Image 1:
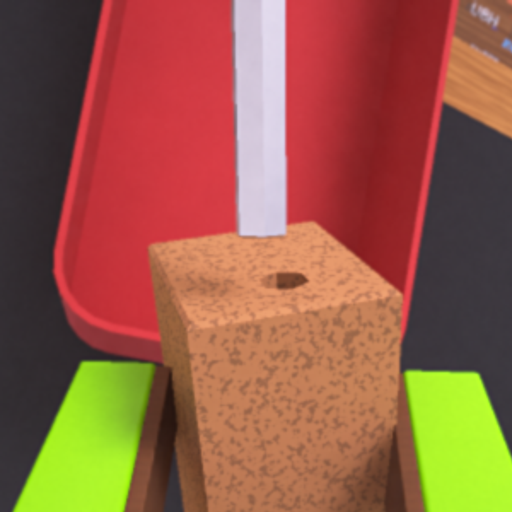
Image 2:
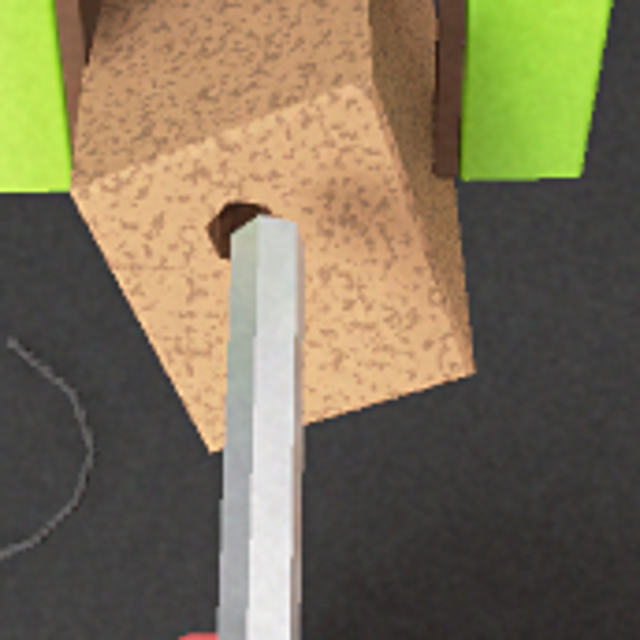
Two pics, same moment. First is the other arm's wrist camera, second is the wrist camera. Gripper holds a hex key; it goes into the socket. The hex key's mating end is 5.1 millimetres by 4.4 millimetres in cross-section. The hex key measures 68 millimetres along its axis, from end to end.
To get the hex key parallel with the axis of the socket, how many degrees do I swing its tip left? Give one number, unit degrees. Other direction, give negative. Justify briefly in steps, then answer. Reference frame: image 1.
Tip at [260, 237]
10 mm back along its center line: [259, 127]
If it were straight, that would be at [254, 129]
The difference has a component of 4.2 px right
At about 10.89 px/mm, that's 4.2 / 10.89 = 0.4 mm
Its back end leans asin(0.4 / 10) = 2° that way, so its tip points left
Answer: -2

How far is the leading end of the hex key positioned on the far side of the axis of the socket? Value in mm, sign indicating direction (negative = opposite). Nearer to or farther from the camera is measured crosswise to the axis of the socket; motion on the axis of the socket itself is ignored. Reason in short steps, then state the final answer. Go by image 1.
Image 1: tip at [260, 237], socket at [284, 280]
Image 2: tip at [268, 237], socket at [243, 232]
Let g be the gap along the axis, d the offset away from image 1's camera, and s the offset to the right in image 1
s ≈ -2.1 mm
In image 1 it looks 4.2 mm out along the axis: 0.93 g + 0.36 d + 0.01 s = 4.2
In image 2 it looks 0.3 mm out along the axis: 0.57 g + 0.81 d + 0.09 s = 0.3
Solving: g = 5.9 mm, d = -3.6 mm
Answer: -3.6

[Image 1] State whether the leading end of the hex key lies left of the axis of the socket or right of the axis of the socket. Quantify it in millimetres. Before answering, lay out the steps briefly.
Tip at [260, 237], socket at [284, 280]
Gap along the axis ≈ 5.9 mm
Pushed straight in, it lands at [264, 294]
Its miss has a component of 20.5 px left
Scale that way ≈ 9.64 px/mm
Offset = 20.5 / 9.64 = 2.1 mm
Answer: 2.1 mm left

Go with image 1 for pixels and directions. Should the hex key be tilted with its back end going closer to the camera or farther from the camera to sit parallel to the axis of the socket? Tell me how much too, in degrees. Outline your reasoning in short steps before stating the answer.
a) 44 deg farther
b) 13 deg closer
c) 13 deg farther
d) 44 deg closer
If it were straight, the hex key would be seen about 72° from end-on
It's seen about 85° from end-on
Its back end leans 85 - 72 = 13° farther from the camera, so its tip points closer to the camera
Answer: b
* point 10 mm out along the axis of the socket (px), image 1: [280, 184]
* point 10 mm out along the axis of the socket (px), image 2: [241, 322]
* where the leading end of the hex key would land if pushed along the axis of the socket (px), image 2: [268, 185]
